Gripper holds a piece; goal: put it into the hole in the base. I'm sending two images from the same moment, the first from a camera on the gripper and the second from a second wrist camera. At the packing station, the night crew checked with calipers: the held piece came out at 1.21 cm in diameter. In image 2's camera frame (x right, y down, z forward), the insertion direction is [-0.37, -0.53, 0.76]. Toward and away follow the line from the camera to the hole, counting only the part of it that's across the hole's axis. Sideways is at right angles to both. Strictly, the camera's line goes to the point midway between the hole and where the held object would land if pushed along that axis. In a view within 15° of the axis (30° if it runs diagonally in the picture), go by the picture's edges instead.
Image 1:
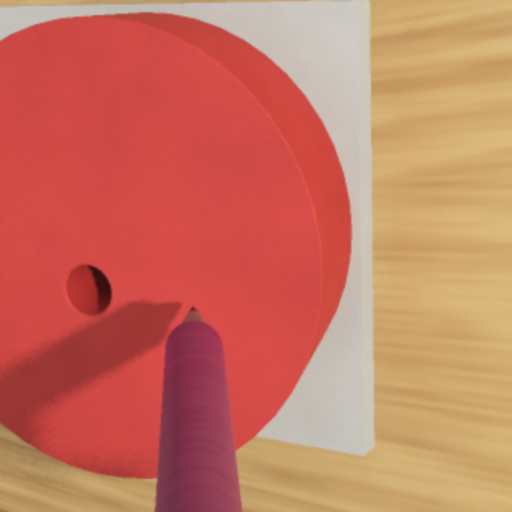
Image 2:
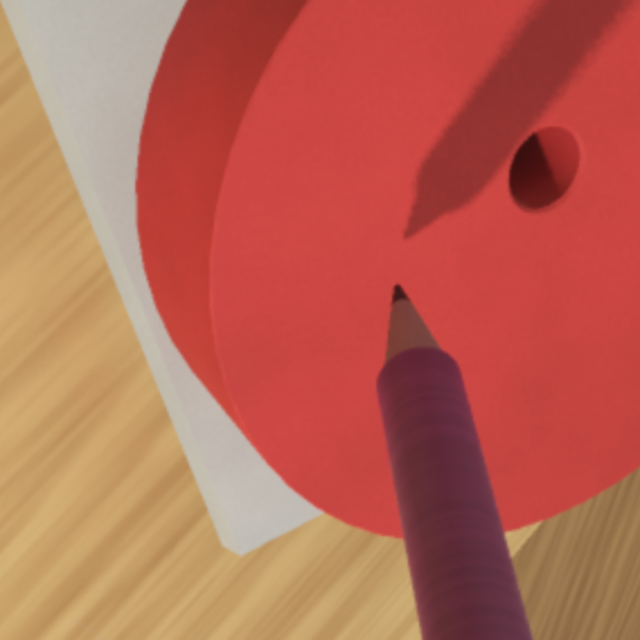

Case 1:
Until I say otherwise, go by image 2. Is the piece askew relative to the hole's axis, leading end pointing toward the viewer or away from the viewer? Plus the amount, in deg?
Away, 12°
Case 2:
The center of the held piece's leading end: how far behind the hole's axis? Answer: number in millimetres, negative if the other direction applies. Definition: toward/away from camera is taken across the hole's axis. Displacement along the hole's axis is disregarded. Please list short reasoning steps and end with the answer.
Image 2: leading end at (397, 287), hole at (546, 169)
Image 1: leading end at (193, 309), hole at (87, 291)
Let g be the gap along the axis, d the offset away from image 2's camera, and s the offset downward in image 2
s ≈ 27.3 mm
In image 2 it looks -11.2 mm out along the axis: 0.63 g + 0.77 d - 0.08 s = -11.2
In image 1 it looks 17.6 mm across the axis (down is positive): -1.0 d - 0.03 s = 17.6
Solving: g = 8.2 mm, d = -18.4 mm
Final answer: -18.4
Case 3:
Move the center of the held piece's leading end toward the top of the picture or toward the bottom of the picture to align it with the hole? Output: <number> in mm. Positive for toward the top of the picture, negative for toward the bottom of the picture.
27.3
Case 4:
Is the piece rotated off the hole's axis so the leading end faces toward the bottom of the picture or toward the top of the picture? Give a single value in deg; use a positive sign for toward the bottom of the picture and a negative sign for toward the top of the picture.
-18
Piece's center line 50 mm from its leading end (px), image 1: (195, 403)
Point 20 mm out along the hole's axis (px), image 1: (47, 319)
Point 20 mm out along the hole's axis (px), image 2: (620, 209)
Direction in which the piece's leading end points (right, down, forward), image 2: [-0.03, -0.69, 0.72]
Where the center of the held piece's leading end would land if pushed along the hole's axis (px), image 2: (373, 268)
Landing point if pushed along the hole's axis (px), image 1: (205, 297)
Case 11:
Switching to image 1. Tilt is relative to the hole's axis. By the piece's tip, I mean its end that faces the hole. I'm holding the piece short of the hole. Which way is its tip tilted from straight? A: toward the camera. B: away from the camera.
B
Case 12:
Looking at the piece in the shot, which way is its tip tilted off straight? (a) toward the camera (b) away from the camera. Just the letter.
b
